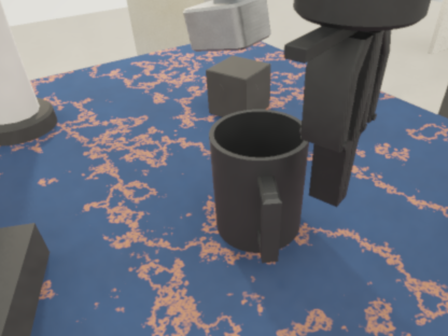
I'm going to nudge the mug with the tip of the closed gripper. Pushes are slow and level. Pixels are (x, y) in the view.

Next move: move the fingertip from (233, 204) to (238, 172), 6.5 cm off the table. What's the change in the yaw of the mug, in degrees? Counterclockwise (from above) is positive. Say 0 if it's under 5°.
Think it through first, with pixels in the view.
In the view, it goes mostly up.
The center of mass is at (259, 192). Projected to the push's height, it's at (260, 165).
The push's line passes left of the center of mass.
Pushing up, left of the center of mass, turns it clockwise.
Answer: -23
